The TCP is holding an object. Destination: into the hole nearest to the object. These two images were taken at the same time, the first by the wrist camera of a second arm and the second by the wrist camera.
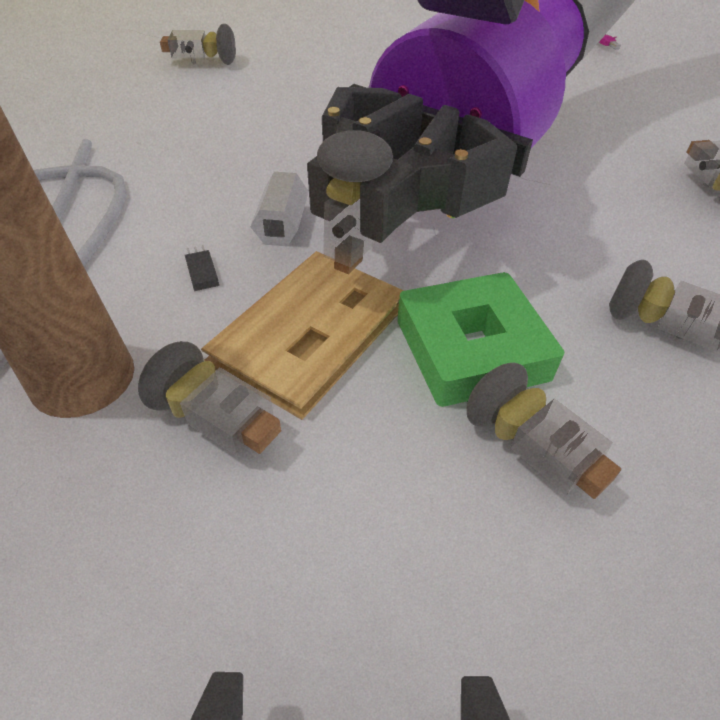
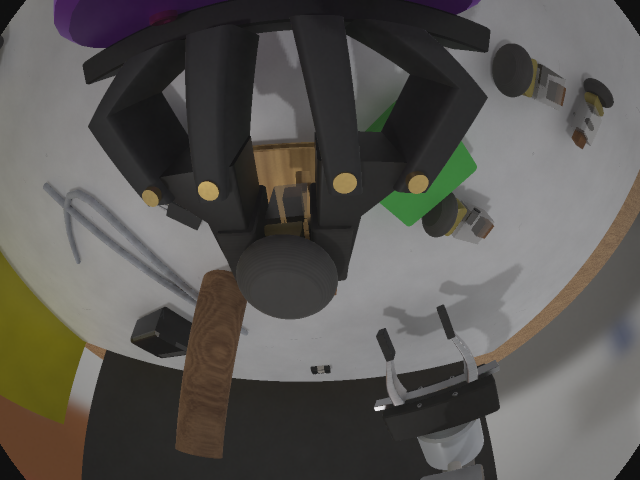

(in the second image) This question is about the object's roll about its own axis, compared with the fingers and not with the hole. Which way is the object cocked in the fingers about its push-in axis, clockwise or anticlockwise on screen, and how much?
anticlockwise, 4°
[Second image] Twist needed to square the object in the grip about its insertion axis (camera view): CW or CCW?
CW
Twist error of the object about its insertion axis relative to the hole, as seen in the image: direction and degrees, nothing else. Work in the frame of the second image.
counterclockwise 4°
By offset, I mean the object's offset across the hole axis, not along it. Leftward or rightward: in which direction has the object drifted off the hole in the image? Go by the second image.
Leftward
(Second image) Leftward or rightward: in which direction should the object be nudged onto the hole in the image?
Rightward
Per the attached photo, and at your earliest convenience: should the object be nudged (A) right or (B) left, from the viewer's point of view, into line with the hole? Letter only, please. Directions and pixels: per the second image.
A
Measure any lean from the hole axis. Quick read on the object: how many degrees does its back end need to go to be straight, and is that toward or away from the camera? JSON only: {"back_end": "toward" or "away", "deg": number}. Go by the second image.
{"back_end": "away", "deg": 5}
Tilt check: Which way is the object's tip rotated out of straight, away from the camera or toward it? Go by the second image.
The tip is rotated 5° away from the camera.
